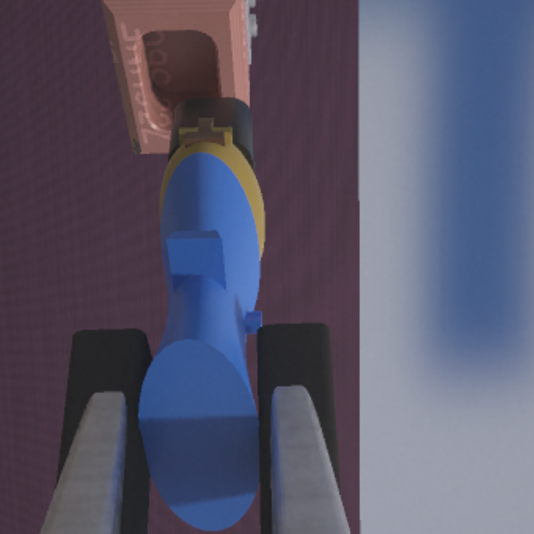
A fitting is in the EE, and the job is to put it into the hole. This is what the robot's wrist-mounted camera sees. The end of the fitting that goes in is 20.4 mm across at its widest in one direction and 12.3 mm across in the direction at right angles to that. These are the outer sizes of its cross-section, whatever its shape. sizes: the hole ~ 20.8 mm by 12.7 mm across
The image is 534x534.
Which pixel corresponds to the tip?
(216, 152)

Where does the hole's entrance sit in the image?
(180, 85)

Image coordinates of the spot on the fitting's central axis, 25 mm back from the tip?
(211, 247)

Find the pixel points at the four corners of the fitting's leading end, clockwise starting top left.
(173, 98), (249, 96), (255, 201), (186, 203)

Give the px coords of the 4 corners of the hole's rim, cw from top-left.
(133, 33), (213, 31), (222, 131), (151, 132)

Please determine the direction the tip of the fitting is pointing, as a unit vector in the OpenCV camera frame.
[-0.05, -0.73, 0.68]

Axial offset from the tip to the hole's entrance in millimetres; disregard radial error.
15 mm

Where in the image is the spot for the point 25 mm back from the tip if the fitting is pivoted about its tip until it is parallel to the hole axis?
(214, 274)

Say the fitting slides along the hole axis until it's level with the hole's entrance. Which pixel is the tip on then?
(217, 88)

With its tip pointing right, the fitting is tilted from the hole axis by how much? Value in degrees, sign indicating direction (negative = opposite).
1.5

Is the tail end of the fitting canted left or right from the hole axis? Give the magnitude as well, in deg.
1.5° left

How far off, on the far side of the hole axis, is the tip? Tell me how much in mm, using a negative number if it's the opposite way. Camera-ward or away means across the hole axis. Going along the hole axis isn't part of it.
0

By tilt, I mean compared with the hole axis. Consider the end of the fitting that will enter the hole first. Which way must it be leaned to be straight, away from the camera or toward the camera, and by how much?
Toward the camera, 12.2°

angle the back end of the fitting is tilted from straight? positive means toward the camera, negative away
+12.2°

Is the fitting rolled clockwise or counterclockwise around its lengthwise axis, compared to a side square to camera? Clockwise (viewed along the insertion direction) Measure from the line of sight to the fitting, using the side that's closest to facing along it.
counterclockwise

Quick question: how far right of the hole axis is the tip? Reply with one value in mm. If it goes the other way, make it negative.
6

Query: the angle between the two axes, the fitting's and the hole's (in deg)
12.3
